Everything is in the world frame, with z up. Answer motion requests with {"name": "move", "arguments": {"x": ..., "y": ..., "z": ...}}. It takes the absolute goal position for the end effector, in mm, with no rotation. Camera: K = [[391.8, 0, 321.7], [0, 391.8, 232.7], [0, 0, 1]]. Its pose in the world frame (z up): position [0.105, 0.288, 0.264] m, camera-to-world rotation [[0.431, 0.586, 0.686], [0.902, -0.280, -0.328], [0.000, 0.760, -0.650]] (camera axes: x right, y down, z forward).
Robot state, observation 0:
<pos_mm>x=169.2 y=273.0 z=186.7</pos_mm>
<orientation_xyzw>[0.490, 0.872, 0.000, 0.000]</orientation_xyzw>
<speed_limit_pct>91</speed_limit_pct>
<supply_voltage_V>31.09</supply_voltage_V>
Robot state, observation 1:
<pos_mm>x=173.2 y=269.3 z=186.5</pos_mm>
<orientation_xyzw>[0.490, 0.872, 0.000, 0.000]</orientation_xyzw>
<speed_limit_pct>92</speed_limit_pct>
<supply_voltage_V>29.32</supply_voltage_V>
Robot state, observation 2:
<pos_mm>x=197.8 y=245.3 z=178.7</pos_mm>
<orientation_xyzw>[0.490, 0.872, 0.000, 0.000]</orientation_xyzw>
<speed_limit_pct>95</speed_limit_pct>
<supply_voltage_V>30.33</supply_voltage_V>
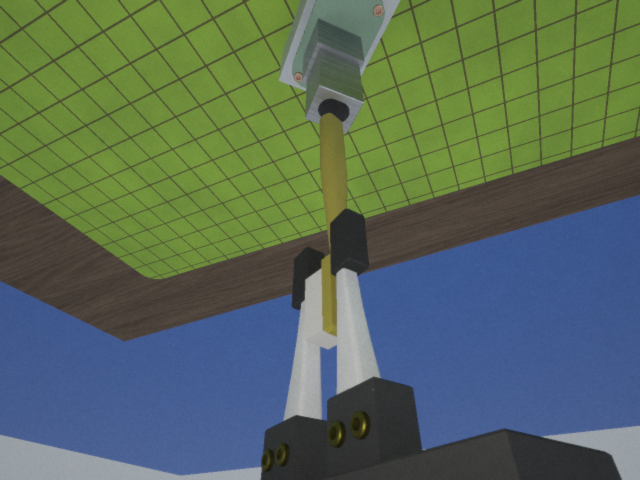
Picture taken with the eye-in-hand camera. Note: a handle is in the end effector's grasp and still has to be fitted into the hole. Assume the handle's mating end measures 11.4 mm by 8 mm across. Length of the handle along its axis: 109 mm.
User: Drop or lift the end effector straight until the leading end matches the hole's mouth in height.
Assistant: {"name": "move", "arguments": {"x": 197.8, "y": 245.3, "z": 178.4}}
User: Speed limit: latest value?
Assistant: 95%
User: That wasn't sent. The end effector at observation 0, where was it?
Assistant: x=169.2 y=273.0 z=186.7
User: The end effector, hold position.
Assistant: {"name": "move", "arguments": {"x": 197.8, "y": 245.3, "z": 178.7}}
